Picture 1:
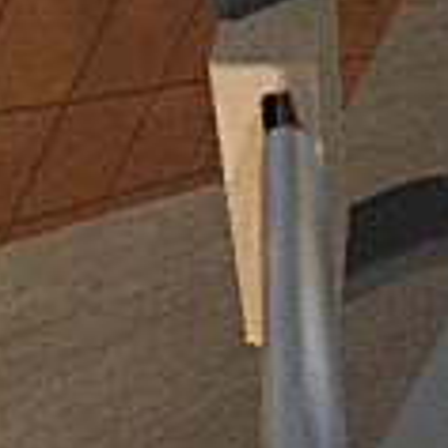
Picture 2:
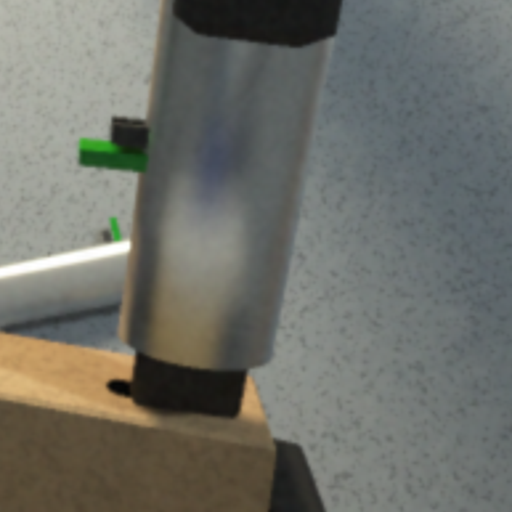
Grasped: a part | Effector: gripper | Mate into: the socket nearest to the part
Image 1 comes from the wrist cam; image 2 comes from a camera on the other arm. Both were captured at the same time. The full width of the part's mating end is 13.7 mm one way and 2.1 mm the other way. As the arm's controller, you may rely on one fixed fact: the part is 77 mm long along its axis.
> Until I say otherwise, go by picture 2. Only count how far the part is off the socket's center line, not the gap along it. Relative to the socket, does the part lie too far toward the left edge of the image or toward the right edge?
It lies too far toward the right edge.
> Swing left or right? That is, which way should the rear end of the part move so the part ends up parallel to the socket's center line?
Left
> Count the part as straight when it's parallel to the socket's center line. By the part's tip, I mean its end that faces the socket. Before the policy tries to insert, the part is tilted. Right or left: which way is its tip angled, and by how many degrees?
Left, 2 degrees
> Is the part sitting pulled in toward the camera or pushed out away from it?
Pulled in toward the camera, 2 mm.
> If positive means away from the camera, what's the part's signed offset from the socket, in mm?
-2 mm
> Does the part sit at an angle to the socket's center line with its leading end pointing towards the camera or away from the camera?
Away
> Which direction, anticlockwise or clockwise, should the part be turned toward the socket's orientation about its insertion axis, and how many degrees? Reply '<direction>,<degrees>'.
clockwise,4
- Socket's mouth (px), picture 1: (277, 132)
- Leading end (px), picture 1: (290, 125)
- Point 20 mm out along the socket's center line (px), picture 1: (256, 249)
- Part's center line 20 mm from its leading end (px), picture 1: (296, 241)
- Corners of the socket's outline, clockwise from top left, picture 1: (259, 91), (287, 93), (294, 171), (267, 169)
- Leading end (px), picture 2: (183, 406)
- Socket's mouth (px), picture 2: (167, 396)
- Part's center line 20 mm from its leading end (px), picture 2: (206, 267)
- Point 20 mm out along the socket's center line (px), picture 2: (184, 248)
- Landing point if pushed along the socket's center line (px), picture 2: (183, 408)
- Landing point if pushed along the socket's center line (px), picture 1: (290, 123)
